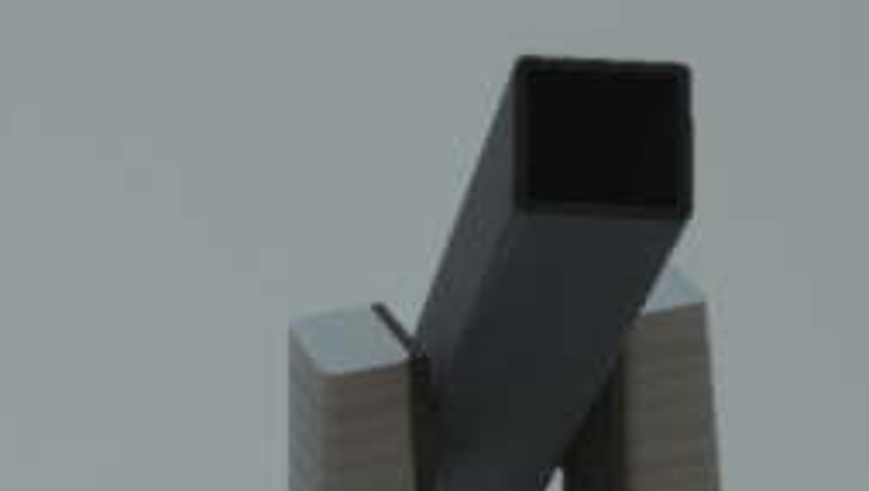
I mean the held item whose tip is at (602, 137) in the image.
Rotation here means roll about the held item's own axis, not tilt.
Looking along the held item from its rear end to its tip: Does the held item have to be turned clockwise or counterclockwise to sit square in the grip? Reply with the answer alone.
clockwise
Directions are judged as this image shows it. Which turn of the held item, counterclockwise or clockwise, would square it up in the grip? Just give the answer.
counterclockwise
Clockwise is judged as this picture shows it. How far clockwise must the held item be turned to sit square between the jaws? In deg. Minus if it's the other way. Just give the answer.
-16
